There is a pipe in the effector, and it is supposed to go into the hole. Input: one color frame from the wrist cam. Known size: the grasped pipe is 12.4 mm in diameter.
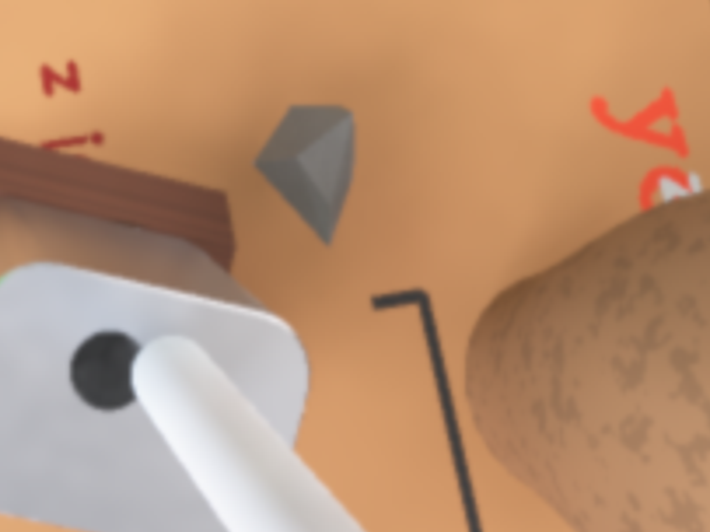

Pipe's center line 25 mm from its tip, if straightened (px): (220, 437)
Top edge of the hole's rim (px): (109, 330)
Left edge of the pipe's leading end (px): (132, 376)
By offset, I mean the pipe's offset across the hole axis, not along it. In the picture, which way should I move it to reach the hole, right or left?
left
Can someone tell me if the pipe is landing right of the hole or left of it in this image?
It's landing right of it.
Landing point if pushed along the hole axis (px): (171, 374)
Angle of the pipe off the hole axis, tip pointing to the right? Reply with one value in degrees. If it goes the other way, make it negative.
0
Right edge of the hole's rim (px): (149, 369)
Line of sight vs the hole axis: 22°
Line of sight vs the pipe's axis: 24°
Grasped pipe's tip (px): (171, 375)
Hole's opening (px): (109, 370)
